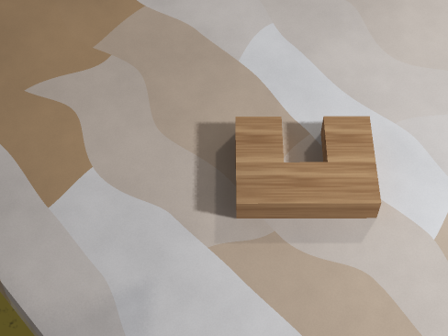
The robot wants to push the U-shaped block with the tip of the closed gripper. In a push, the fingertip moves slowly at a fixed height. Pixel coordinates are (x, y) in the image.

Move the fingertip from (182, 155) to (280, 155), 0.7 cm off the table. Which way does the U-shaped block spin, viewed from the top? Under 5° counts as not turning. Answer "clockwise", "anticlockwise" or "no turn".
clockwise
